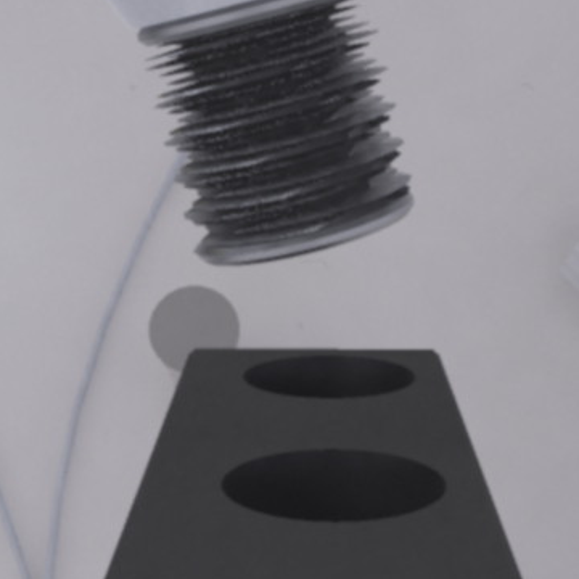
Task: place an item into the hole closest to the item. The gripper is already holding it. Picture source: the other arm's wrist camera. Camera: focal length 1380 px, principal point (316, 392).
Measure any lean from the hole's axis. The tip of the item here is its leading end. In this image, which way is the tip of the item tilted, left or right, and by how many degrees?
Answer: Right, 14 degrees
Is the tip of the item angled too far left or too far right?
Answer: Too far right
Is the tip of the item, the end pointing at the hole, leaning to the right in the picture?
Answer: Yes
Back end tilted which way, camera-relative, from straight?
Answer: Toward the camera.
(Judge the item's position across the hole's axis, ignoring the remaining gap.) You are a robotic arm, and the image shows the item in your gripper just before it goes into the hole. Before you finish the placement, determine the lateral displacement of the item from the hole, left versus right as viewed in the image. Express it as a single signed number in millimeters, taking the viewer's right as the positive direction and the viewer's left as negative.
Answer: -3.2 mm
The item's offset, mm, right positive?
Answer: -3.2 mm
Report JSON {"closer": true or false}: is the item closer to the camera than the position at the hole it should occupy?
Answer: {"closer": true}
